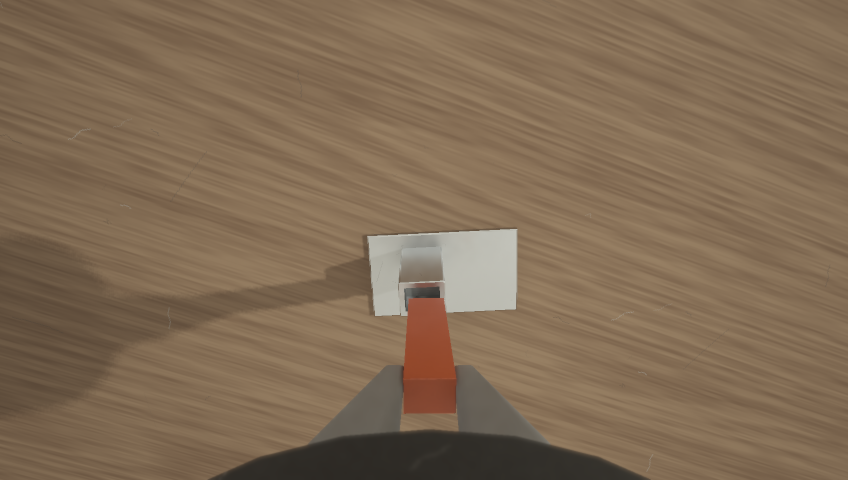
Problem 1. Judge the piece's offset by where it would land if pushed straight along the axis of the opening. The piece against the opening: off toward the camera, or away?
away
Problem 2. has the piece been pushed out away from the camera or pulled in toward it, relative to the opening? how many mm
pushed out away from the camera, 1.4 mm
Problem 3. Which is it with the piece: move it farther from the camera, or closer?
Move it closer to the camera, 1.4 mm.
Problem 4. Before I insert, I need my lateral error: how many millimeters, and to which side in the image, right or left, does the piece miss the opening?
1.5 mm, right
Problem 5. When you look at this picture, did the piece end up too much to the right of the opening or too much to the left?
right
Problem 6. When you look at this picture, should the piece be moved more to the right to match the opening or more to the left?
left
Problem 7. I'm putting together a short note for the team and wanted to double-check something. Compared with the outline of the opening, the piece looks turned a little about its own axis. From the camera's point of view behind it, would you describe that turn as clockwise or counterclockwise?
Clockwise
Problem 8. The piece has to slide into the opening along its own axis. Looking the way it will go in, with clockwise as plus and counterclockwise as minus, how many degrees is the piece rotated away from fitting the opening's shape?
+2.8°
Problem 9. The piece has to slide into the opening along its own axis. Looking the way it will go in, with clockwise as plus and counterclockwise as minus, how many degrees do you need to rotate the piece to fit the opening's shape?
-2.8°
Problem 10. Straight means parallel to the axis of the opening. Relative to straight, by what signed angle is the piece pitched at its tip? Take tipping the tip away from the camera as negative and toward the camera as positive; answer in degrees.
-8.3°
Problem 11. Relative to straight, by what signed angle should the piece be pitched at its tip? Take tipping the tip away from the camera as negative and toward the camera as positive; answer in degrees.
+8.3°
